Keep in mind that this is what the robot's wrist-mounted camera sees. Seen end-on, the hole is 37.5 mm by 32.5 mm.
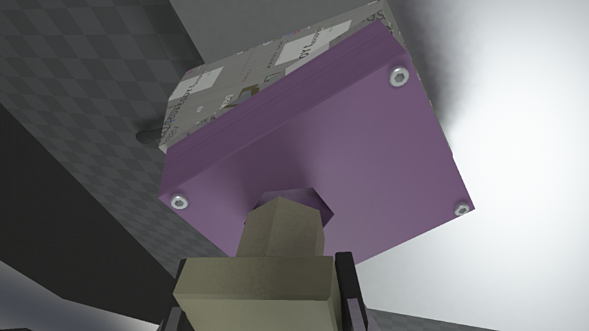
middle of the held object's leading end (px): (287, 226)
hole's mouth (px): (289, 219)
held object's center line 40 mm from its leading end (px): (269, 319)
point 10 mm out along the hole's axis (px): (292, 237)
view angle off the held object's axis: 48.3°
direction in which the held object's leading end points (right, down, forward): [0.13, -0.63, 0.77]
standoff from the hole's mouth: 5.7 mm
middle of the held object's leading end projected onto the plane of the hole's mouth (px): (285, 215)
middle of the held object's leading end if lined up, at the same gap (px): (291, 229)
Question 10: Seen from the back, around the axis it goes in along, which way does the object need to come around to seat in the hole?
Counterclockwise
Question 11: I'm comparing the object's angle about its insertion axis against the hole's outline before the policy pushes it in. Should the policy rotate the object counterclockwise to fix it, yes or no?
Yes.
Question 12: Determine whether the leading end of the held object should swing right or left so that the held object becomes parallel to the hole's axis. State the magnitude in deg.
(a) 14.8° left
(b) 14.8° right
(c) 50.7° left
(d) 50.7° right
a
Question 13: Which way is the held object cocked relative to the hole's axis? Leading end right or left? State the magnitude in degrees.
right, 14.8°
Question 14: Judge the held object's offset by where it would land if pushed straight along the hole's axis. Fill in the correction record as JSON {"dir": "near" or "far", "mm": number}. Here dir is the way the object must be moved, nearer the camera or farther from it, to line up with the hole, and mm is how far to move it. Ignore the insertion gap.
{"dir": "far", "mm": 2.4}
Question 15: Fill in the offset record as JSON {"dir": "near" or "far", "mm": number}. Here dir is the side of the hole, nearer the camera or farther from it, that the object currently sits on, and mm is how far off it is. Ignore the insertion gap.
{"dir": "near", "mm": 2.4}
